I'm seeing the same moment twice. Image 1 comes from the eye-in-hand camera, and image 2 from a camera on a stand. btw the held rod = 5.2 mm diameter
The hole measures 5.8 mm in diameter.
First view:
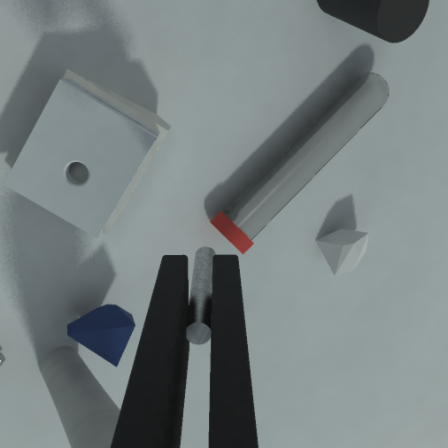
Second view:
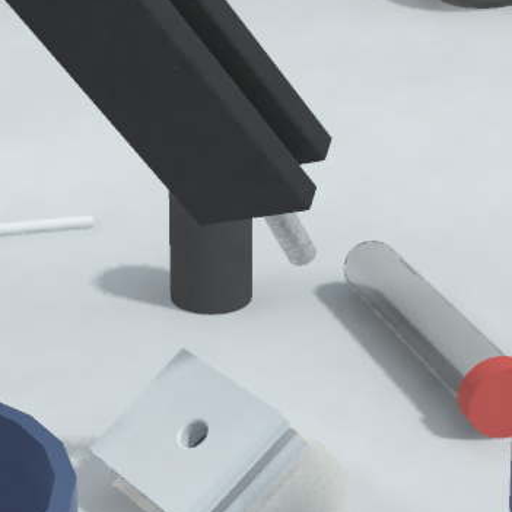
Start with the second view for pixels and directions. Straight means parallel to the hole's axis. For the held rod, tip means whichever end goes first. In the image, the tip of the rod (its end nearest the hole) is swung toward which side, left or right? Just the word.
left
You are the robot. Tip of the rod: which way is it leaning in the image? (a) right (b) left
b
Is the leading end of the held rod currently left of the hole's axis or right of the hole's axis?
right
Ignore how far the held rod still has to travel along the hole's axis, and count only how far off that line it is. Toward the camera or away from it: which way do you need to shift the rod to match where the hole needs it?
Toward
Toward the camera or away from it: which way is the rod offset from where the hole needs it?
Away
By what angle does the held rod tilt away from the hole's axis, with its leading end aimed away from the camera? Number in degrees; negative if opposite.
8
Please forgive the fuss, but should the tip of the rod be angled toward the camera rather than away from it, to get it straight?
Yes
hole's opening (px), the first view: [76, 173]
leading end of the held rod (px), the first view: [205, 256]
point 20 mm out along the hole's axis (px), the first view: [58, 188]
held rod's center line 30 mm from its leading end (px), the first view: [199, 320]
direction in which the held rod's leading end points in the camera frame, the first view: [0.01, -0.43, 0.90]
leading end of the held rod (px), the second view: [302, 254]
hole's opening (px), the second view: [192, 433]
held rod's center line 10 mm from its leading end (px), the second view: [283, 221]
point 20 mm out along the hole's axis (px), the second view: [134, 372]
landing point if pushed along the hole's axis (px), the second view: [326, 283]
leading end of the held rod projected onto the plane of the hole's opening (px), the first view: [206, 246]
